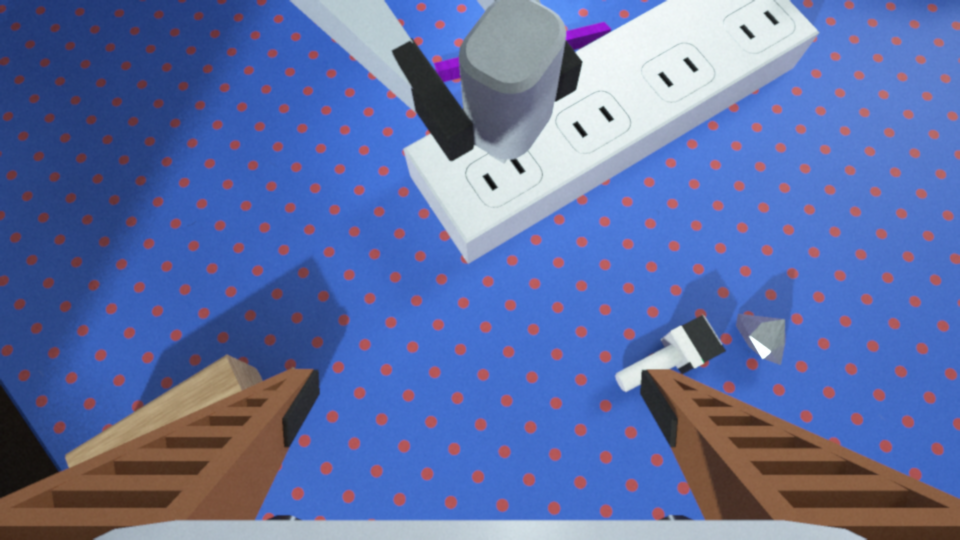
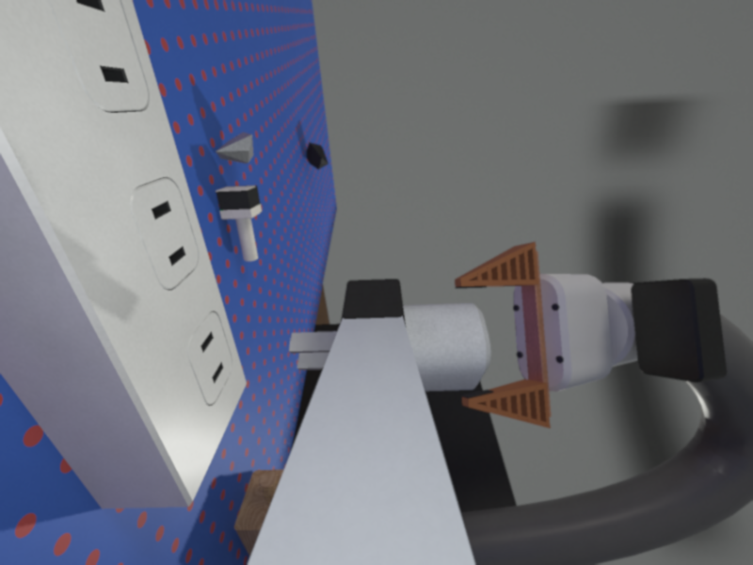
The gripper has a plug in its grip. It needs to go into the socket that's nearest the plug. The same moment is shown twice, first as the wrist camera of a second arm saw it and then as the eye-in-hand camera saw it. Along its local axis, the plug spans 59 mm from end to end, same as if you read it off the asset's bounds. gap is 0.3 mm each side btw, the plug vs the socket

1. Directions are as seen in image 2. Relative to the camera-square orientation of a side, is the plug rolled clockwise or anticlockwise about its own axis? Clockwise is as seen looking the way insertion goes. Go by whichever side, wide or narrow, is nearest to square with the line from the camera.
Clockwise

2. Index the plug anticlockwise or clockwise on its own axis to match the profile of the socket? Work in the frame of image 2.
Clockwise

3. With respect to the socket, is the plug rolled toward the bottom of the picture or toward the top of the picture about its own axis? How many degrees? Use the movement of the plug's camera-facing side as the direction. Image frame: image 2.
Down, 25 deg

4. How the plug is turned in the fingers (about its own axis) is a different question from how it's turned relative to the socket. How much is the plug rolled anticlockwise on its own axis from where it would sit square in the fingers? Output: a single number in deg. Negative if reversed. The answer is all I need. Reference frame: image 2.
25

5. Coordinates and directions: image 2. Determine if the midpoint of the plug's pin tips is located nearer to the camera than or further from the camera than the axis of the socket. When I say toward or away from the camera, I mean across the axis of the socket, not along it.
Further

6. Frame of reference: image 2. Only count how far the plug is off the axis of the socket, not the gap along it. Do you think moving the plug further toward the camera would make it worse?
No

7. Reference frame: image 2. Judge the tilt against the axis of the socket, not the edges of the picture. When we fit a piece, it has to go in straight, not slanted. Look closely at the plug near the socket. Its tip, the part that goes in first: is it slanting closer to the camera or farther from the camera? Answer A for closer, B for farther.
A

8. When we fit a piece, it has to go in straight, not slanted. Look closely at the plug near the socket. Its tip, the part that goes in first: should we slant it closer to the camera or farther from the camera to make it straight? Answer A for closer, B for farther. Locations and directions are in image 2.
B

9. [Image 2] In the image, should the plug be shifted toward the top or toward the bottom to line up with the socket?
Toward the bottom

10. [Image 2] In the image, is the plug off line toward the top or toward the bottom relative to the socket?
Toward the top
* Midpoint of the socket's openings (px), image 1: (504, 173)
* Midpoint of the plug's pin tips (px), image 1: (507, 144)
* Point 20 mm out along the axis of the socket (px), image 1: (505, 149)
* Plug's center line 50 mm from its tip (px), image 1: (511, 60)
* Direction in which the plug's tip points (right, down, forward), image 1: [0.02, 0.28, 0.96]
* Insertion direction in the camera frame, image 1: [0.01, 0.30, 0.95]
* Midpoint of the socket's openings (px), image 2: (212, 357)
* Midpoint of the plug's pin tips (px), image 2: (294, 352)
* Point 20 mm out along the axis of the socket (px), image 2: (274, 355)
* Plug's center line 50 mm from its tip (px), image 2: (448, 347)
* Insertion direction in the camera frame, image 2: [-1.00, 0.04, 0.02]
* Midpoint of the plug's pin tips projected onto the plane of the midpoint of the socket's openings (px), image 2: (215, 354)
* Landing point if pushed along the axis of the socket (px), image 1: (505, 177)

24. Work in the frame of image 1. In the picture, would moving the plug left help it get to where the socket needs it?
Yes

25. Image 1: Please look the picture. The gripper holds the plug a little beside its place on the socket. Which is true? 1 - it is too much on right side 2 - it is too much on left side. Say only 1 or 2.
1
